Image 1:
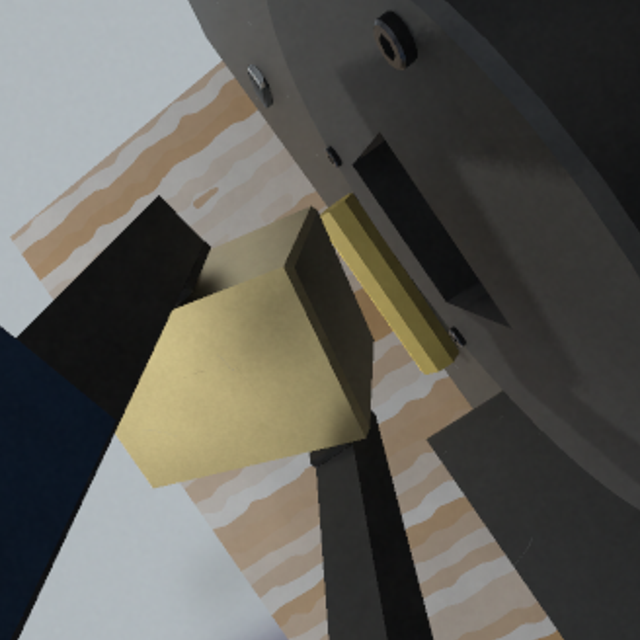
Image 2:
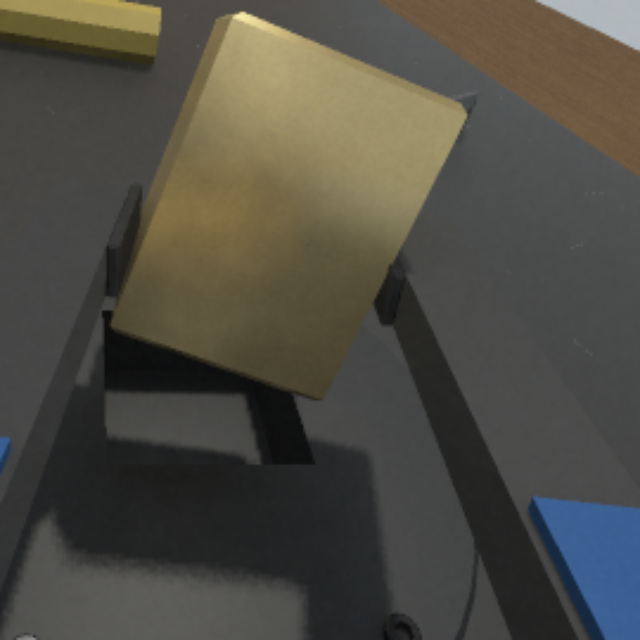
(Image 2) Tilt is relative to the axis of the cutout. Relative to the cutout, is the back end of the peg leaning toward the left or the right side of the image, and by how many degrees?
Toward the right side, 7 degrees
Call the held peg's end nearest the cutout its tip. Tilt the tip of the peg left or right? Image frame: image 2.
Right
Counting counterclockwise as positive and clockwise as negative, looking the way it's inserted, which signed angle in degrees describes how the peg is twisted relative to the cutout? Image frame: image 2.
-12°
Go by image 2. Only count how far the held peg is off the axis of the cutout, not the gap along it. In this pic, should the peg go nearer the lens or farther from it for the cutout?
Farther
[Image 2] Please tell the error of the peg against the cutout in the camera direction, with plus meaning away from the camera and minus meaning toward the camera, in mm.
-5 mm
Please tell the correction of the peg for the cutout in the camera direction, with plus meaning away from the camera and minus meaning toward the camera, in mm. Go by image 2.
+5 mm
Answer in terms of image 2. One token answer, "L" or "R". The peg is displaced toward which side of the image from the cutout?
L
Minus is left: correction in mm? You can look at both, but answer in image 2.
1 mm
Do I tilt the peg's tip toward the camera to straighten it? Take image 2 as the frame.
No.
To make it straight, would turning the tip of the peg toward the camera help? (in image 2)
No
